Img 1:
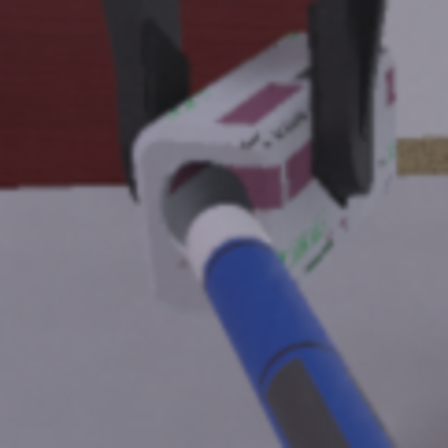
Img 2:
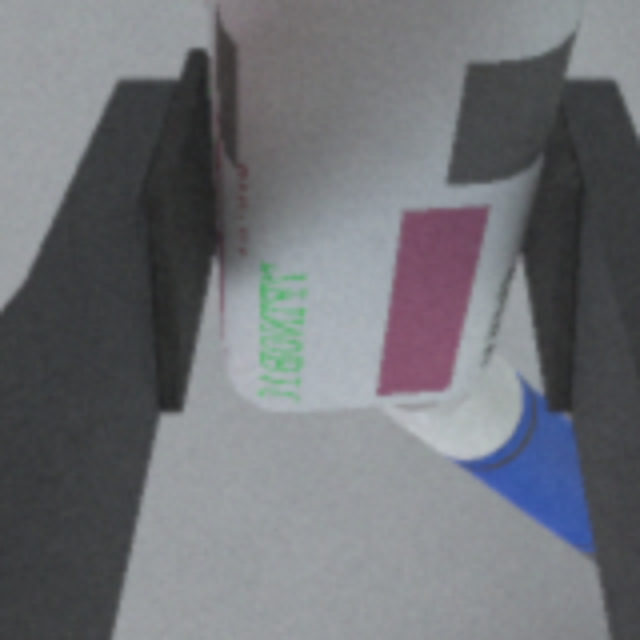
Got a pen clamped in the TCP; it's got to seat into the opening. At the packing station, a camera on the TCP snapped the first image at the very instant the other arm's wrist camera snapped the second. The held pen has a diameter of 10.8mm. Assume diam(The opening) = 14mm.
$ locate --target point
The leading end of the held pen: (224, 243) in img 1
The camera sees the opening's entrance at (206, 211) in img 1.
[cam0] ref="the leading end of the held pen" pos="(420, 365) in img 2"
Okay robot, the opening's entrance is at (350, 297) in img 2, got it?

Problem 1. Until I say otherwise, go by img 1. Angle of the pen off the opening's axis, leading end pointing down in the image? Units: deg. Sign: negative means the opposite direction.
-3
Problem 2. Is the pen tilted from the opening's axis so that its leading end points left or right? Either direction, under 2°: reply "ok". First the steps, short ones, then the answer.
Leading end at (224, 243)
50 mm back along its center line: (311, 398)
If it were straight, that would be at (77, 378)
The difference has a component of 211.6 px right
At about 8.59 px/mm, that's 211.6 / 8.59 = 24.6 mm
Its tail end leans asin(24.6 / 50) = 29° that way, so its leading end points left
Answer: Left
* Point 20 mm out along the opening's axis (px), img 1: (156, 253)
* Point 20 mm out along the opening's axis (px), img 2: (338, 404)
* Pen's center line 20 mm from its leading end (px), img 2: (500, 429)
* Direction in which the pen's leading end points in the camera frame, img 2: [-0.42, -0.42, -0.81]
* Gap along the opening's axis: 13.4 mm
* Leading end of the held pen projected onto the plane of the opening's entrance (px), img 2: (434, 291)
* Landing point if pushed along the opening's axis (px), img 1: (254, 215)
